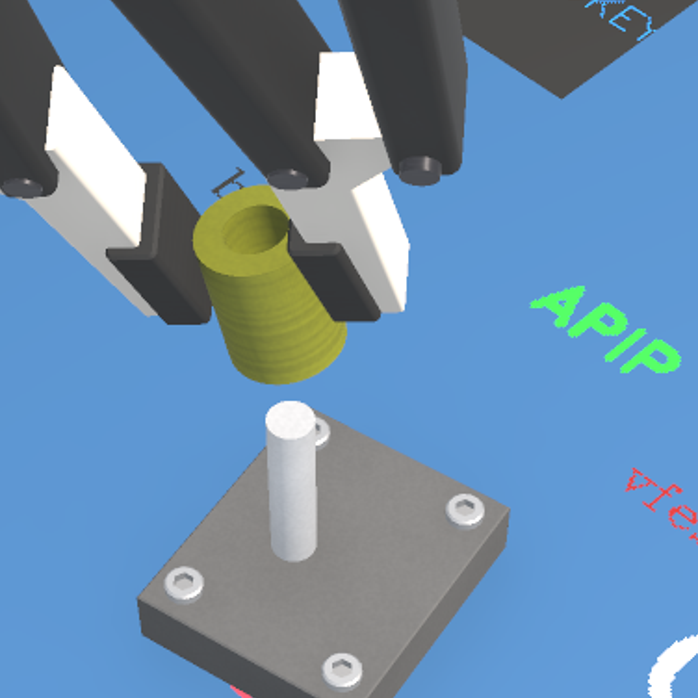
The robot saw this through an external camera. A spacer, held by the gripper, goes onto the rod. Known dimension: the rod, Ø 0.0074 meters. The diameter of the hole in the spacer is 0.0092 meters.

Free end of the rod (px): [290, 419]
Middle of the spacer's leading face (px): [287, 340]
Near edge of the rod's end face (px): [290, 439]
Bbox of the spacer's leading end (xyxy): [229, 296, 347, 386]
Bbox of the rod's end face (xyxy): [265, 400, 315, 439]
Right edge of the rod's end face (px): [315, 419]
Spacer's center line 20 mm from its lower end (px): [258, 239]
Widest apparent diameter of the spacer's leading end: 121 px
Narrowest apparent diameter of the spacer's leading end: 86 px
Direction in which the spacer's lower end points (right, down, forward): [0.20, 0.57, 0.80]
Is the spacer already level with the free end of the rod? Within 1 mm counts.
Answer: No
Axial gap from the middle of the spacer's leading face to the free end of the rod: 17.7 mm
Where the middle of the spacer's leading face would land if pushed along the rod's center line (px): [290, 419]
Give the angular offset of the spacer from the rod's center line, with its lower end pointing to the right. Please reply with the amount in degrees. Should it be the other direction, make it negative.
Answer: 10
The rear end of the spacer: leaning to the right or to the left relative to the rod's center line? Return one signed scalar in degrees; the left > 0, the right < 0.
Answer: 10
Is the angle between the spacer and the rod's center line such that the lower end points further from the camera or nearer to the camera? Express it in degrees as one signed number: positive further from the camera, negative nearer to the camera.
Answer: -2
